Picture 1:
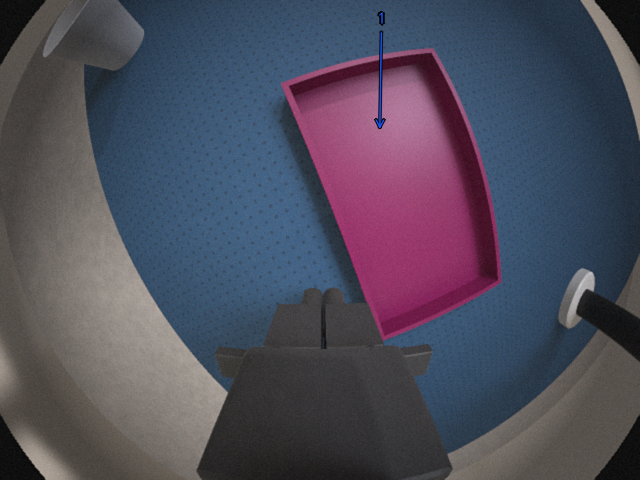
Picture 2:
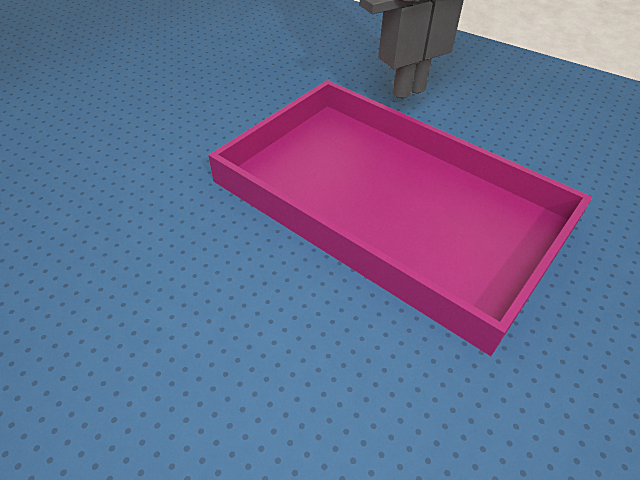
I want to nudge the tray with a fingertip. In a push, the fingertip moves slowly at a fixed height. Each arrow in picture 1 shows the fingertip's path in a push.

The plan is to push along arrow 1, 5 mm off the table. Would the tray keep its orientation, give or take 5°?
No.
